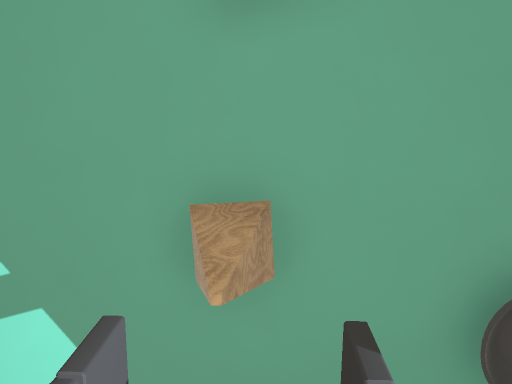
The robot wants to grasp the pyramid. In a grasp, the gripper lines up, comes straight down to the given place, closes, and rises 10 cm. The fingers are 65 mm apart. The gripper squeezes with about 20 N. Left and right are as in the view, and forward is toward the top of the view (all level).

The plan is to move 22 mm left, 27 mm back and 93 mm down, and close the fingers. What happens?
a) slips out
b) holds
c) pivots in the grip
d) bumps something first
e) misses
b

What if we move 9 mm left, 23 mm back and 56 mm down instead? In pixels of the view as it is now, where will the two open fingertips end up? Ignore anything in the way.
(150, 328) and (297, 332)

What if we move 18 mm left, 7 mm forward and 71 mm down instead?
(138, 253) and (278, 256)

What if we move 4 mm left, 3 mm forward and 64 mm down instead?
(165, 267) and (309, 270)

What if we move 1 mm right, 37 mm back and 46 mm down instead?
(170, 373) and (324, 377)

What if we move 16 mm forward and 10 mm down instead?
(134, 289) and (338, 294)
